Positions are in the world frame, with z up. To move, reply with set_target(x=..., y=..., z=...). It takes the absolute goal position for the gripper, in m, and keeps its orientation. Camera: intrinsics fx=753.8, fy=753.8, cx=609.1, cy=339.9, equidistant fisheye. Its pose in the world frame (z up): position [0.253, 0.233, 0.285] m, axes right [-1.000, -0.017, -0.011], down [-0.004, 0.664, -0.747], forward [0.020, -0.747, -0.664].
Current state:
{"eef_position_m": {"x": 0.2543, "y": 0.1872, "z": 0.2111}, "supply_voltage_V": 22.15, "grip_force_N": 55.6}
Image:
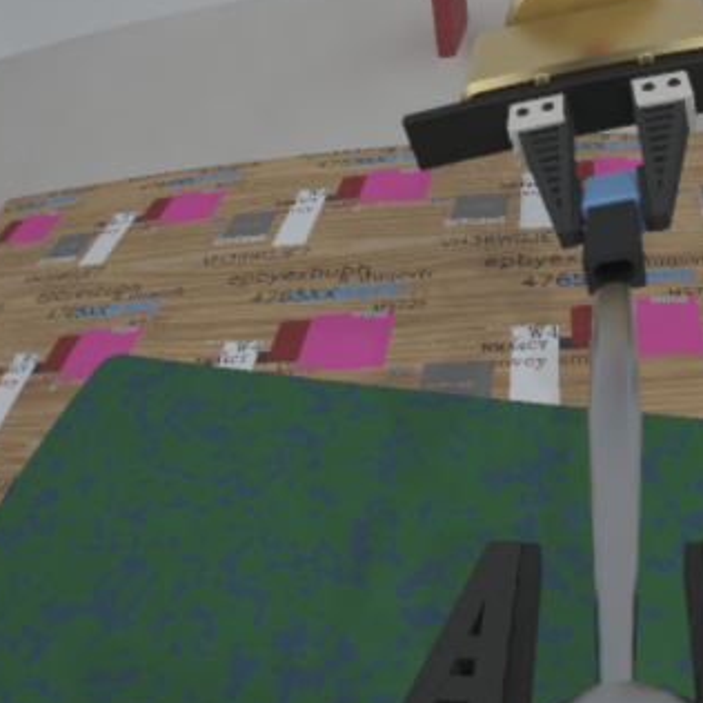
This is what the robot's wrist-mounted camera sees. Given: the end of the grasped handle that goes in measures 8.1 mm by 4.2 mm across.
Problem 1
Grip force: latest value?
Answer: 55.6 N
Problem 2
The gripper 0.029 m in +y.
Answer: set_target(x=0.2543, y=0.2162, z=0.2111)
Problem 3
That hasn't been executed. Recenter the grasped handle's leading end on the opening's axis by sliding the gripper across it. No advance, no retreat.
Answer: set_target(x=0.2542, y=0.1873, z=0.2106)
